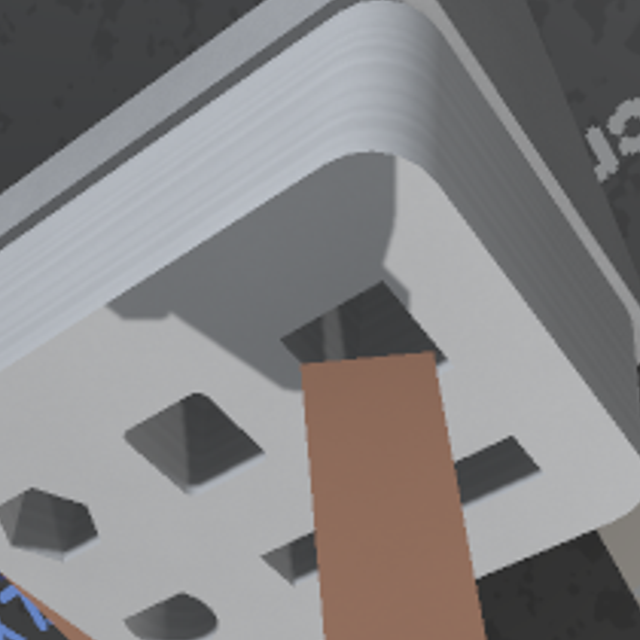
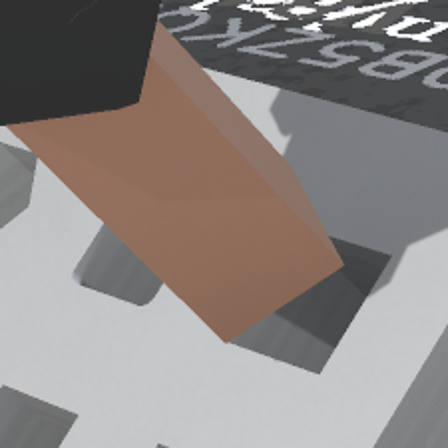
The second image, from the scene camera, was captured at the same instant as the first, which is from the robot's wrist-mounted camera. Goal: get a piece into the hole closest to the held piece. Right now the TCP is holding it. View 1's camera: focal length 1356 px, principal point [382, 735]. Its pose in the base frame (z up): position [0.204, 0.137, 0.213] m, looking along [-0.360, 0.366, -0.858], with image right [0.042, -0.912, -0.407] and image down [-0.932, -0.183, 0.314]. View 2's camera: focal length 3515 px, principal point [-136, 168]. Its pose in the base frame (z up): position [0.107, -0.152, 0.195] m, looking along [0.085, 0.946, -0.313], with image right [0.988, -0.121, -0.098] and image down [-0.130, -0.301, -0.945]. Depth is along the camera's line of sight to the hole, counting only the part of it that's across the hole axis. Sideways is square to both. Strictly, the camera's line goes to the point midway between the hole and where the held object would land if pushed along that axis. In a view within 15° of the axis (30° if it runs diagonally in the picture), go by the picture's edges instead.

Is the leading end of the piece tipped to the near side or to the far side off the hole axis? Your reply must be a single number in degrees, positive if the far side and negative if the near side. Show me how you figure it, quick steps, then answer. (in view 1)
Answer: Leading end at [370, 410]
30 mm back along its center line: [394, 591]
If it were straight, that would be at [359, 603]
The difference has a component of 11.9 px to the near side
At about 5.92 px/mm, that's 11.9 / 5.92 = 2.0 mm
Its back end leans asin(2.0 / 30) = 4° that way, so its leading end points to the far side
So: 4
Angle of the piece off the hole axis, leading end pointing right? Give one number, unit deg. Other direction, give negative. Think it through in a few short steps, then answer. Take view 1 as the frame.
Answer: Leading end at [370, 410]
30 mm back along its center line: [394, 591]
If it were straight, that would be at [359, 603]
The difference has a component of 33.9 px right
At about 9.25 px/mm, that's 33.9 / 9.25 = 3.7 mm
Its back end leans asin(3.7 / 30) = 7° that way, so its leading end points left
So: -7
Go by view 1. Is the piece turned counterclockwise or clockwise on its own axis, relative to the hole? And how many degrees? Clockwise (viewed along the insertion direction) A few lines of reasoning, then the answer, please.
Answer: Across its leading end, its midline runs from [306, 417] to [434, 404]
Matched to the hole, that would run from [319, 443] to [423, 377]
So it's rolled about 33° clockwise
So: 33° clockwise
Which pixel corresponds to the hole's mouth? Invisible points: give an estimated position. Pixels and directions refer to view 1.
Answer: [367, 353]
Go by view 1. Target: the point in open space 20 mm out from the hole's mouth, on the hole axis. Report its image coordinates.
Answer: [360, 468]
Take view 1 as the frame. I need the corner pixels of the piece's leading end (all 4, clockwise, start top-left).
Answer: [300, 364], [433, 351], [435, 454], [311, 466]
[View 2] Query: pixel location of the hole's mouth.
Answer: [306, 298]
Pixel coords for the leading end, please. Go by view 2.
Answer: [259, 254]
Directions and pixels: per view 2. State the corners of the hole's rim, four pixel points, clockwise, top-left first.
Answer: [294, 225], [392, 255], [319, 374], [223, 340]
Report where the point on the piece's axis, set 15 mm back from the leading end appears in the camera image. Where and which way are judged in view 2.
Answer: [196, 189]
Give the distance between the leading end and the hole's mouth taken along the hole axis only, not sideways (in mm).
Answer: 10.3
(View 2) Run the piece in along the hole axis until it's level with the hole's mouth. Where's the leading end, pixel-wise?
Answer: [308, 303]
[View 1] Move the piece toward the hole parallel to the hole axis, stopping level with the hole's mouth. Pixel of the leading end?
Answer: [373, 353]
